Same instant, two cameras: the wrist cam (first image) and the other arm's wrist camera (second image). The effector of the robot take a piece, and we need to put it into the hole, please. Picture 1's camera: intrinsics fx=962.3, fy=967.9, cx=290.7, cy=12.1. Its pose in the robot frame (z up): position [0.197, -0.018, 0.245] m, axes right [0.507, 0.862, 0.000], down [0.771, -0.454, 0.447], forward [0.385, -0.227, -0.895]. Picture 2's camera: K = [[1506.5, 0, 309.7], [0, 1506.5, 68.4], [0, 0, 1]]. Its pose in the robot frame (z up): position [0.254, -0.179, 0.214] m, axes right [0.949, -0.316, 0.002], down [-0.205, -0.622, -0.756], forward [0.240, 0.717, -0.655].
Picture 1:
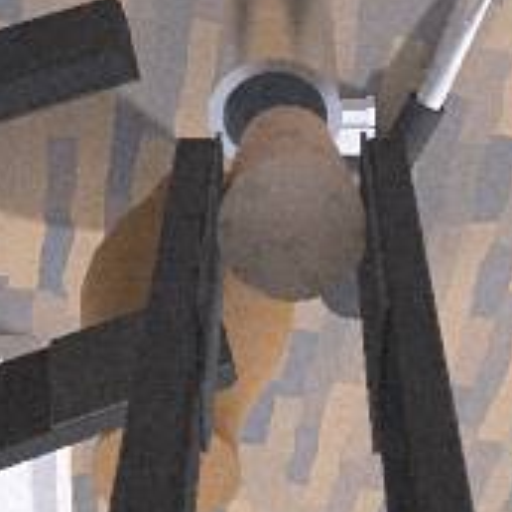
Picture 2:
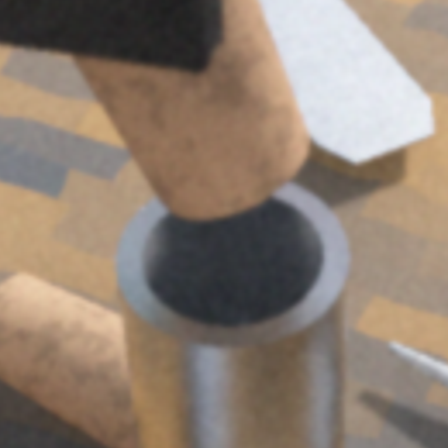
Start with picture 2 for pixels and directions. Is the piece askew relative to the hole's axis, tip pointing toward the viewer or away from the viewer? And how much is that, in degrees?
toward, 7°
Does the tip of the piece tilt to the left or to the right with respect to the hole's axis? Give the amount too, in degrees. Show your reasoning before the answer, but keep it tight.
Tip at (232, 161)
10 mm back along its center line: (196, 88)
If it were straight, that would be at (229, 89)
The difference has a component of 32.4 px to the left
At about 9.91 px/mm, that's 32.4 / 9.91 = 3.3 mm
Its back end leans asin(3.3 / 10) = 19° that way, so its tip points to the right
Answer: right, 19°
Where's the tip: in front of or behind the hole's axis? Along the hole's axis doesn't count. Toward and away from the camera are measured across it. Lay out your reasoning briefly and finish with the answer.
Picture 2: tip at (232, 161), hole at (232, 255)
Picture 1: tip at (287, 153), hole at (275, 117)
Let g be the gap along the axis, d the offset away from picture 2's camera, and s the offset to the right in picture 2
s ≈ 0.4 mm
In picture 2 it looks 9.8 mm out along the axis: 0.67 g + 0.74 d = 9.8
In picture 1 it looks 2.3 mm across the axis (right is positive): 0.95 d + 0.31 s = 2.3
Solving: g = 12.1 mm, d = 2.3 mm
Answer: behind
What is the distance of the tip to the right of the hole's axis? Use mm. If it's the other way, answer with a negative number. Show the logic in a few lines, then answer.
Tip at (232, 161), hole at (232, 255)
Gap along the axis ≈ 12.1 mm
Pushed straight in, it lands at (235, 239)
Its miss has a component of 3.6 px to the right
Scale that way ≈ 9.12 px/mm
Offset = 3.6 / 9.12 = 0.4 mm
Answer: 0.4
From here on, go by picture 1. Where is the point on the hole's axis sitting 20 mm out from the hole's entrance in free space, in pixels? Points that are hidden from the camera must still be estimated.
(273, 181)
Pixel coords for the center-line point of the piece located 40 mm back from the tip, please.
(292, 228)
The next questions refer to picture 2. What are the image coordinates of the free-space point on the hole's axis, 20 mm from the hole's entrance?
(226, 121)
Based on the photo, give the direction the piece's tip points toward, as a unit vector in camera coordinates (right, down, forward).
[0.33, 0.77, 0.54]
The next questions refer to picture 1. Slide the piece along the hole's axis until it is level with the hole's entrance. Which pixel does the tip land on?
(287, 116)
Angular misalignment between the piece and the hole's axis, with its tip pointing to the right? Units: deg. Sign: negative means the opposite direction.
-1
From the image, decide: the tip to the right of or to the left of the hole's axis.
right
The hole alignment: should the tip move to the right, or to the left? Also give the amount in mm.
left, 2.3 mm
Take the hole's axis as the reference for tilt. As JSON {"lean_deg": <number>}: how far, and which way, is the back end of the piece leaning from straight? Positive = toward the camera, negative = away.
{"lean_deg": 20}
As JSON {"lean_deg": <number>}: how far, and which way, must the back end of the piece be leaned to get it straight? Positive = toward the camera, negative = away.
{"lean_deg": -20}
